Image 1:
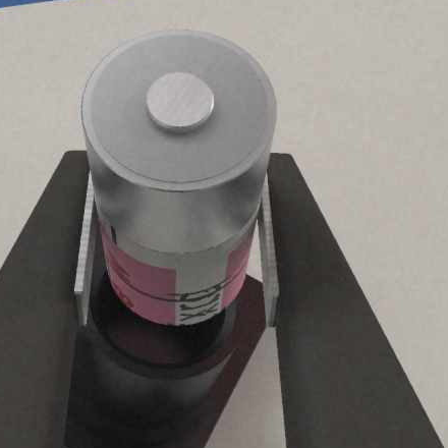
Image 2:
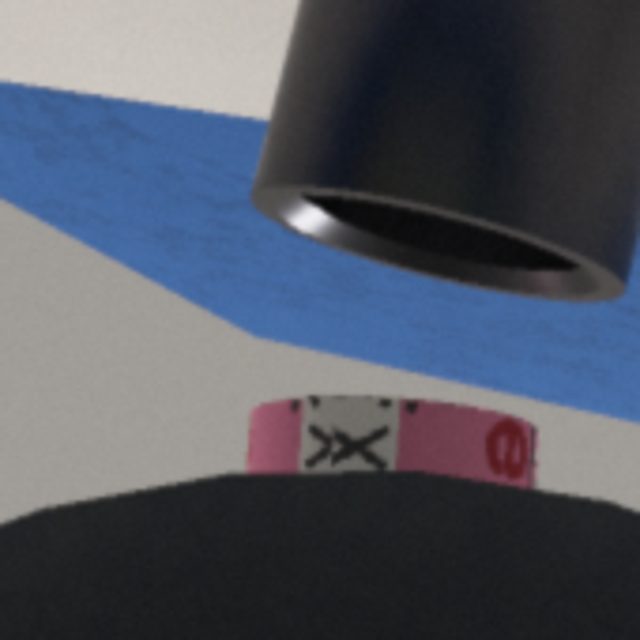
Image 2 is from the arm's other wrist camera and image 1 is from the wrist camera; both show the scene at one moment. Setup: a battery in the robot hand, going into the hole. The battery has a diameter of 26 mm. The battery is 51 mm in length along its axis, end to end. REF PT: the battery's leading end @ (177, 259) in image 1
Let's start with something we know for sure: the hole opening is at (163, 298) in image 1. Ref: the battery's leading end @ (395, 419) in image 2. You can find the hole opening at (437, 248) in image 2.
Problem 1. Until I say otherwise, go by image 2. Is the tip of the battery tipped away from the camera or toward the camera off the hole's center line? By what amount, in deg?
6° away

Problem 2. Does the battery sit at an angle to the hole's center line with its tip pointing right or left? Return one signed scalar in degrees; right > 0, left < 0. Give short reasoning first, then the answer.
Tip at (395, 419)
10 mm back along its center line: (387, 530)
If it were straight, that would be at (368, 527)
The difference has a component of 19.2 px right
At about 11.13 px/mm, that's 19.2 / 11.13 = 1.7 mm
Its rear end leans asin(1.7 / 10) = 10° that way, so its tip points left
=> -10
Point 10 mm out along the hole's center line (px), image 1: (172, 275)
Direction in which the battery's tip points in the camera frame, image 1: [-0.01, 0.46, 0.89]
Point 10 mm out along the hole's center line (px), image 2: (409, 356)
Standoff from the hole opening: 15.9 mm
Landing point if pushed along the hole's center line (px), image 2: (438, 249)
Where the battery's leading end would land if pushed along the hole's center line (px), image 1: (163, 297)
